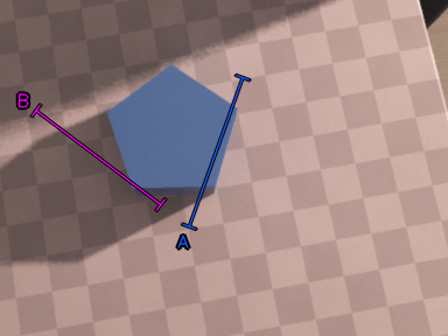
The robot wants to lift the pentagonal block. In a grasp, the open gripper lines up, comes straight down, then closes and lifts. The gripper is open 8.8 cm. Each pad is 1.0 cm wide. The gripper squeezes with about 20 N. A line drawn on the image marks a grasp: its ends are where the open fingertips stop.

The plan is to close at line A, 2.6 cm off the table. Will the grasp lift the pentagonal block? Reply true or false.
true
